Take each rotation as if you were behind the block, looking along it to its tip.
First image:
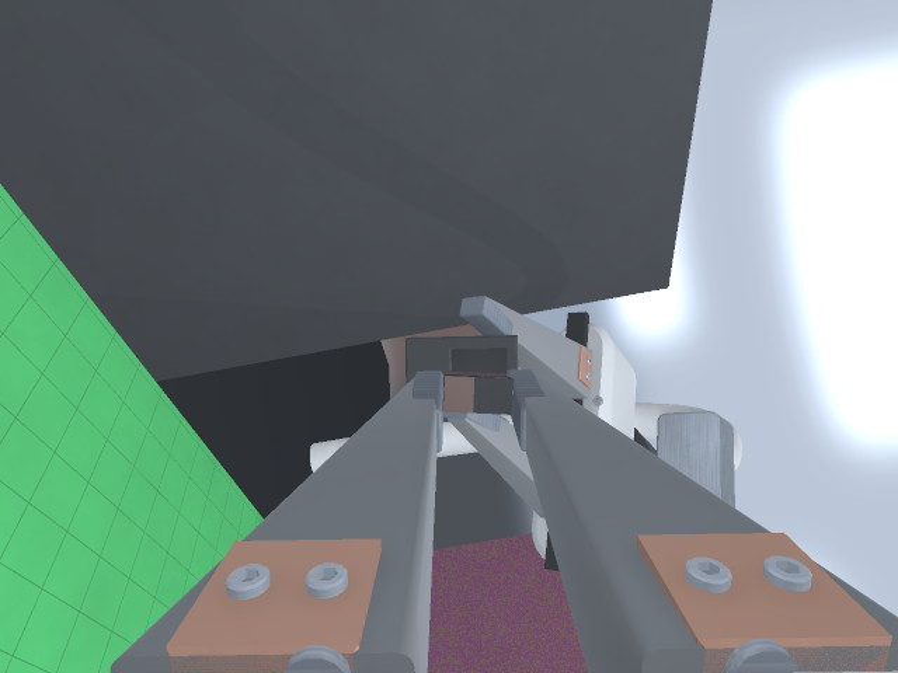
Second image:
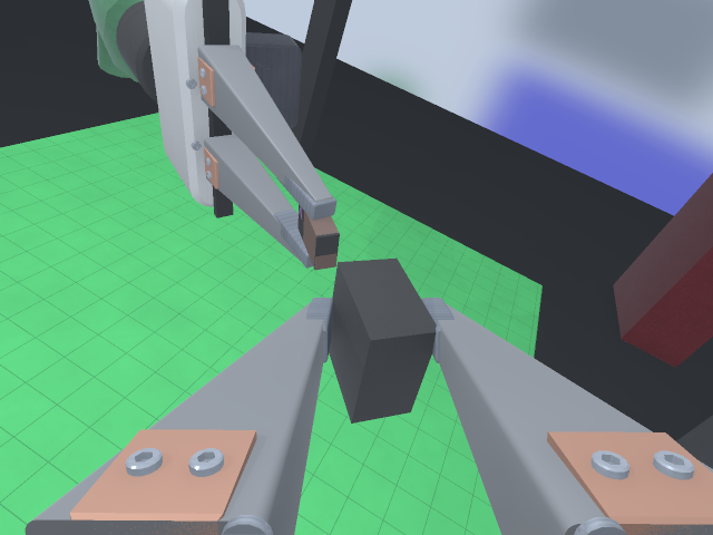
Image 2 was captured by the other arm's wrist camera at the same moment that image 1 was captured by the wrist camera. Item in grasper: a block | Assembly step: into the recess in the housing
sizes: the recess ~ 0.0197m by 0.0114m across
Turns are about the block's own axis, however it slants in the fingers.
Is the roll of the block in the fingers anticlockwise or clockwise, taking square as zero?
clockwise

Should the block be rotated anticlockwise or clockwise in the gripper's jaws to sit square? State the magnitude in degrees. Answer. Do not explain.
4° anticlockwise
